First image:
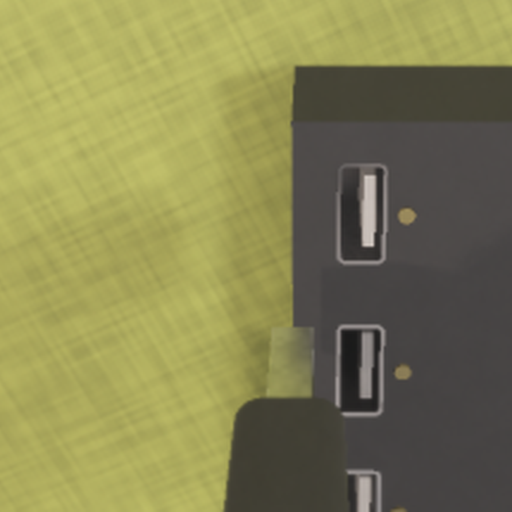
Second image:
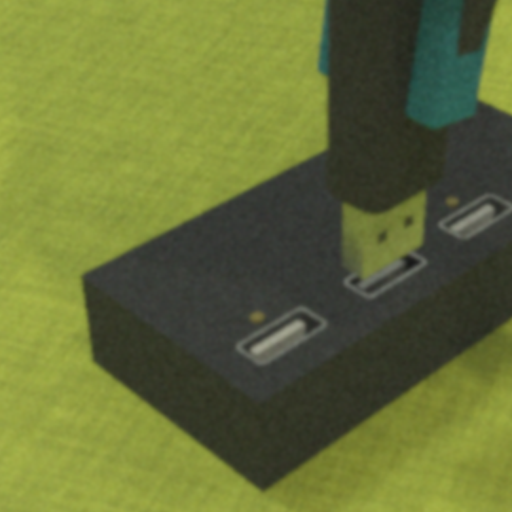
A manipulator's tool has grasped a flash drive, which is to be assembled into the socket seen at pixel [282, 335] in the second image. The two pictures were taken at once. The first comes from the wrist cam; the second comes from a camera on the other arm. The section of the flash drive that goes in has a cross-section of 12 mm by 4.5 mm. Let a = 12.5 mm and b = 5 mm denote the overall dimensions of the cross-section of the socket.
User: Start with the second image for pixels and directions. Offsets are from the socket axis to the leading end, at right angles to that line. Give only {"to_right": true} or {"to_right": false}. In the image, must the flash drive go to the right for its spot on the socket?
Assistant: {"to_right": false}
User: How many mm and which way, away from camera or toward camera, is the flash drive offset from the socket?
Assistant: 2.9 mm away from the camera.
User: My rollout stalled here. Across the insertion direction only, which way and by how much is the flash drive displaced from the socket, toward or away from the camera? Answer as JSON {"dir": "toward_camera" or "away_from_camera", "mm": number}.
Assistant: {"dir": "away_from_camera", "mm": 2.9}
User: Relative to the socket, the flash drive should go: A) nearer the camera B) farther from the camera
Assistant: A
